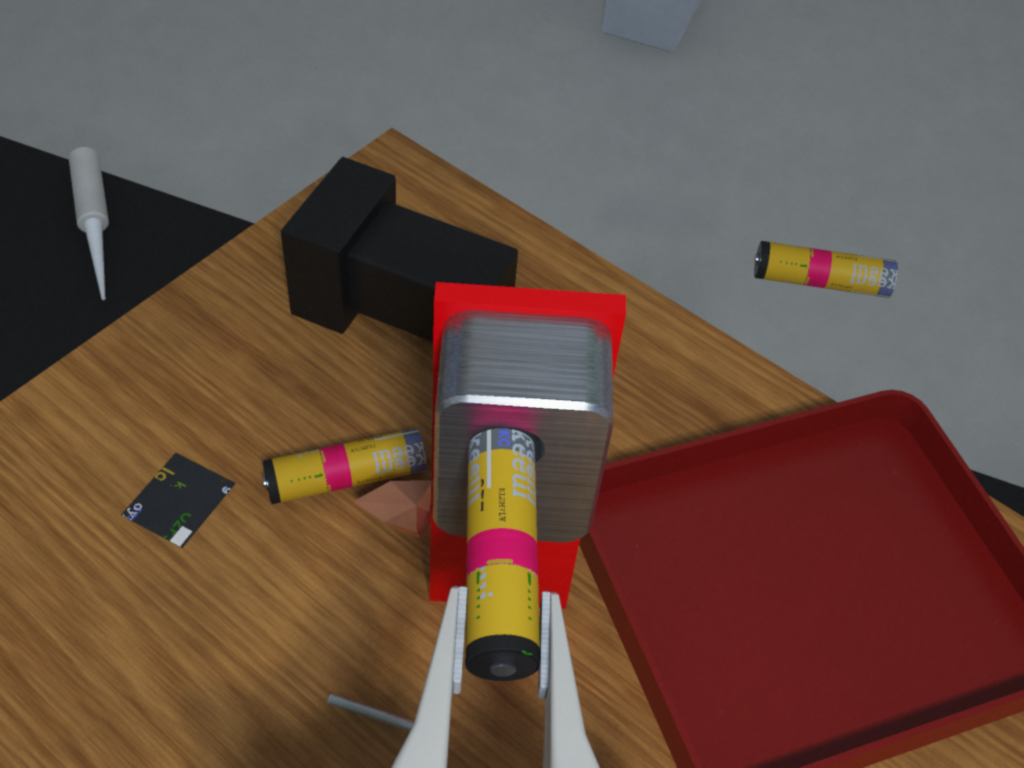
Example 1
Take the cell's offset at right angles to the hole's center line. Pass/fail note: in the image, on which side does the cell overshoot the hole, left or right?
Left
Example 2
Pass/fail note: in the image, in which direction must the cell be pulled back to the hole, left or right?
Right
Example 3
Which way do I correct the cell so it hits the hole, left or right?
right
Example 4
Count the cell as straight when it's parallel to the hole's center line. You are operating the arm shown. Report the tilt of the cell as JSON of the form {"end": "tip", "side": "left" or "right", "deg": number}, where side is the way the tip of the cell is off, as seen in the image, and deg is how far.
{"end": "tip", "side": "left", "deg": 3}
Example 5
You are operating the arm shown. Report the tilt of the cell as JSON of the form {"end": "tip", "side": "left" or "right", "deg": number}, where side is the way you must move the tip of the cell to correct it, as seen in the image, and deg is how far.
{"end": "tip", "side": "right", "deg": 3}
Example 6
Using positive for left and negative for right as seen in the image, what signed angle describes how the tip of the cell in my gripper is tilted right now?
3°
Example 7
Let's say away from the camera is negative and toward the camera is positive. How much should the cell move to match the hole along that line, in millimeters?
-1.4 mm
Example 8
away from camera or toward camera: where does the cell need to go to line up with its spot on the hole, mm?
away from camera, 1.4 mm
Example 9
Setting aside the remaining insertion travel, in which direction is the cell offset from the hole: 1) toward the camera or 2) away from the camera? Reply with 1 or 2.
1
